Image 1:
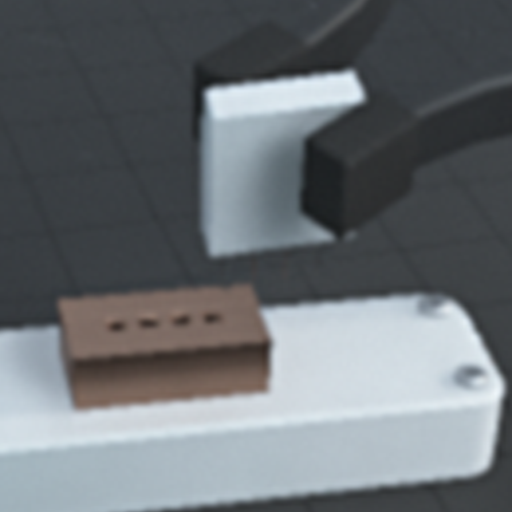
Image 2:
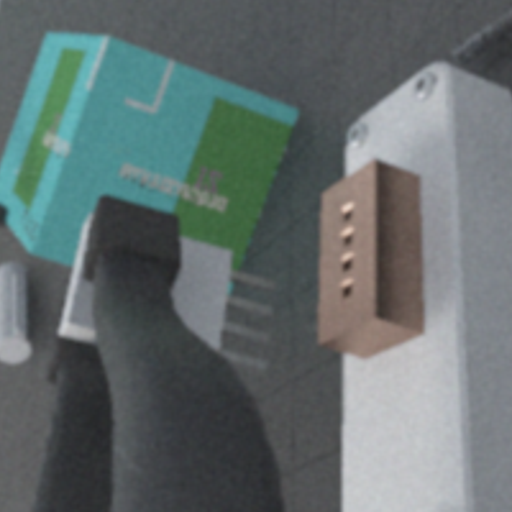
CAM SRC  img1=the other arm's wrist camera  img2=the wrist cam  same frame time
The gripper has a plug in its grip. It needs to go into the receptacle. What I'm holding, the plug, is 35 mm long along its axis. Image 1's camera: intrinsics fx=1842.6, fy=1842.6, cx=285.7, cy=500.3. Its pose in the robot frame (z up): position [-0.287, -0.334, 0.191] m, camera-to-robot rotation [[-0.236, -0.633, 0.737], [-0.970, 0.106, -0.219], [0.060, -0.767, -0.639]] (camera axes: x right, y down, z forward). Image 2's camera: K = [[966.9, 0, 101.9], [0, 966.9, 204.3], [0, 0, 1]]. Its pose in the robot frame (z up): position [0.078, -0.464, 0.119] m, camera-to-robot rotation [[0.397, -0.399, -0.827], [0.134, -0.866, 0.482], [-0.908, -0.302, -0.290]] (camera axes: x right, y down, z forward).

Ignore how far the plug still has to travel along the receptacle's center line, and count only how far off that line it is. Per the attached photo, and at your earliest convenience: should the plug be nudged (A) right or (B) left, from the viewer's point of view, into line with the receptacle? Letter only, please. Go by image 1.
B
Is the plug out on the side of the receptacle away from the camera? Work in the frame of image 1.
No
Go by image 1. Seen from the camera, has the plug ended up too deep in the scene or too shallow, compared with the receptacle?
Too shallow
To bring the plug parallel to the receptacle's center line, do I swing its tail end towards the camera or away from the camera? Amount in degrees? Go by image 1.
11 degrees away
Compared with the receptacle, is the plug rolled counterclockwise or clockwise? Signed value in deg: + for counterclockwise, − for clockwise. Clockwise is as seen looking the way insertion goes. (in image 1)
+1
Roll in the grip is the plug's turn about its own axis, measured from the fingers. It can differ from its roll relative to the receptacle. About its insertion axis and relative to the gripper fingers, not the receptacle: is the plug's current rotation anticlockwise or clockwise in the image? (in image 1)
clockwise
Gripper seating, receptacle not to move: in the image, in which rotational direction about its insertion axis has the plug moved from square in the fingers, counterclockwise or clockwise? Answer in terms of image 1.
Clockwise
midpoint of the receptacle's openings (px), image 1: (164, 320)
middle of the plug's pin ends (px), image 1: (274, 278)
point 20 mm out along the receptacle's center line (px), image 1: (167, 209)
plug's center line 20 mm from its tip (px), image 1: (280, 178)
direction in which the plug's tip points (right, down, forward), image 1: [-0.04, 0.63, 0.78]
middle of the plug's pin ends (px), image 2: (269, 326)
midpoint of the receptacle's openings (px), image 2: (346, 250)
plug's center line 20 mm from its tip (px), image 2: (160, 296)
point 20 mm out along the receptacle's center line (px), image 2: (249, 217)
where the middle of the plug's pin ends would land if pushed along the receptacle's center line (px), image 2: (321, 342)
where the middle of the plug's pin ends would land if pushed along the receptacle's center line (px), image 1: (270, 336)
